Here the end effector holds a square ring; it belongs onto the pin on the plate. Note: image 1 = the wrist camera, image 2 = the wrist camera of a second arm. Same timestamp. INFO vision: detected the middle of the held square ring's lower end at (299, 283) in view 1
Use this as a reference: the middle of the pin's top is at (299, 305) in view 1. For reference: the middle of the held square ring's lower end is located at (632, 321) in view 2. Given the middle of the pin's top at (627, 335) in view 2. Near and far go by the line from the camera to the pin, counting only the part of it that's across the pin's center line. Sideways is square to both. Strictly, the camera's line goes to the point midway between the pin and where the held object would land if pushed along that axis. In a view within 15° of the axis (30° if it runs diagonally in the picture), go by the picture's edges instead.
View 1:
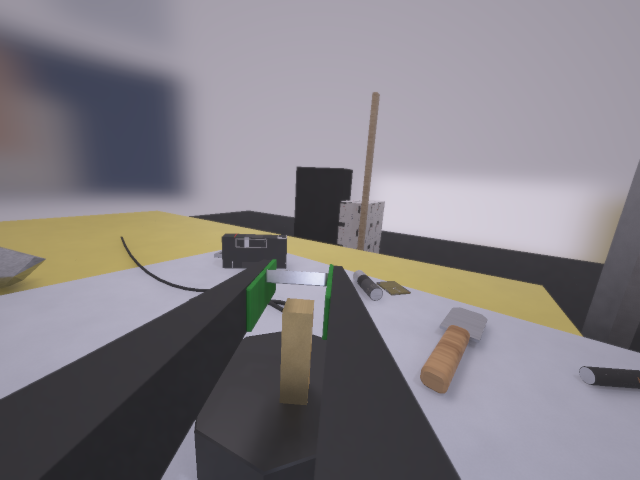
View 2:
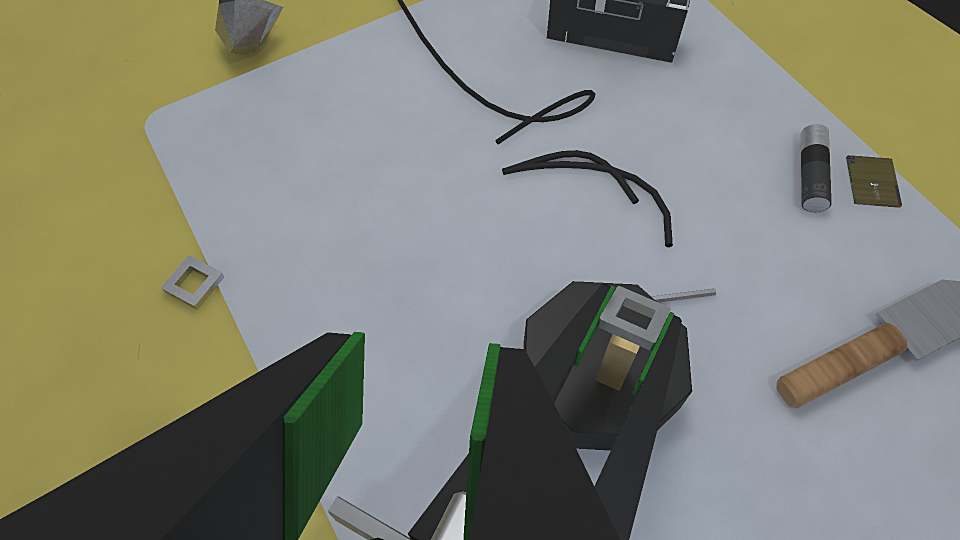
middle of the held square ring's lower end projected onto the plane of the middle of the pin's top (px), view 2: (628, 331)
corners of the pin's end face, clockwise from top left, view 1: (287, 298), (314, 300), (312, 314), (282, 311)
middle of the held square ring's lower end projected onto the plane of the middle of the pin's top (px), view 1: (298, 302)

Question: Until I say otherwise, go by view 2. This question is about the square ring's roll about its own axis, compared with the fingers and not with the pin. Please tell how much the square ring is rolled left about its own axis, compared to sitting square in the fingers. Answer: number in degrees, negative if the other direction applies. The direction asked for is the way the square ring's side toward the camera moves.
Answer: 0

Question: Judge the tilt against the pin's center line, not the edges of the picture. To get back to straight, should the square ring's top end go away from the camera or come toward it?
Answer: Toward

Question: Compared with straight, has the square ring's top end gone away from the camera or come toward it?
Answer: Away
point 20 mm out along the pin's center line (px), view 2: (637, 313)

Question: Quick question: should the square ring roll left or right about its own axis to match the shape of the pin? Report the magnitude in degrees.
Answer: 2° right
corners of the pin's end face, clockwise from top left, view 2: (619, 318), (646, 329), (636, 353), (609, 342)
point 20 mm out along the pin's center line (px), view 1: (301, 256)

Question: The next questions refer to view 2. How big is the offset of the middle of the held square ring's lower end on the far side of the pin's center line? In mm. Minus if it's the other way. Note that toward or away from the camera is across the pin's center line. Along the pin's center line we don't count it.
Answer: +2.1
